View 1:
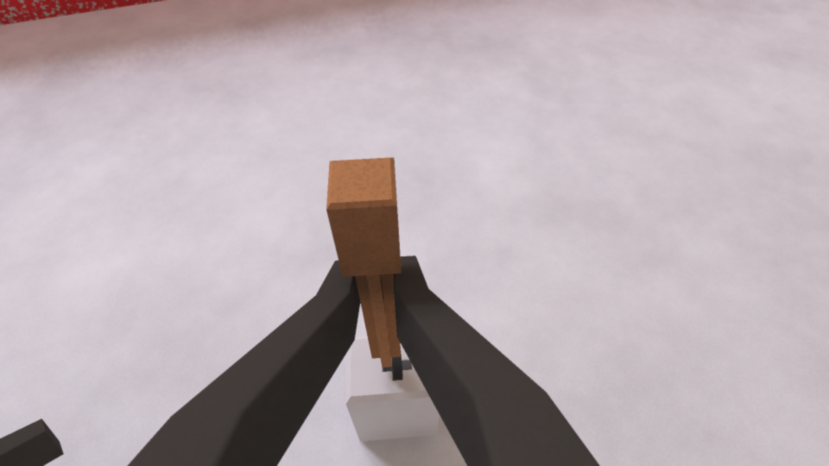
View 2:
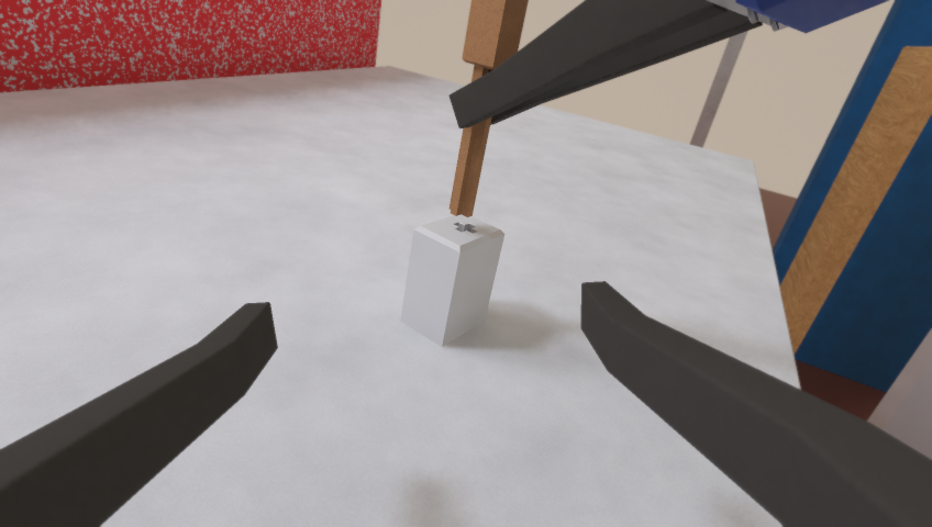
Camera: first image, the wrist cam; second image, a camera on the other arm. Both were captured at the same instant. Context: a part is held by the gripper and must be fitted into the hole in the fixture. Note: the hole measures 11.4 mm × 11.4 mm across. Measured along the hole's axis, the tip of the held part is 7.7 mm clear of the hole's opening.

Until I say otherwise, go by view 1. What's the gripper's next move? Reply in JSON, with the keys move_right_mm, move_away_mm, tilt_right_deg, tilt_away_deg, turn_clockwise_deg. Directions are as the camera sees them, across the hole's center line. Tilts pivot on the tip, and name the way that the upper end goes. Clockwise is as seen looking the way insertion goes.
{"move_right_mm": 3.4, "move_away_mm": -2.2, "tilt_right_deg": 0, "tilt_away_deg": 0, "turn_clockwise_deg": -1}
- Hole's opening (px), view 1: [396, 365]
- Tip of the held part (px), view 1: [386, 353]
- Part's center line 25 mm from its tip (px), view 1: [381, 321]
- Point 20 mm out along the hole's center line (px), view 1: [394, 343]
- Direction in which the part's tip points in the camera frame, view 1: [0.02, 0.62, 0.78]
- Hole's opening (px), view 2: [465, 227]
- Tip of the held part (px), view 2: [460, 212]
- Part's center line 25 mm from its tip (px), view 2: [470, 159]
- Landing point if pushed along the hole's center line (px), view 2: [457, 227]
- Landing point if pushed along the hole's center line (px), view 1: [387, 361]
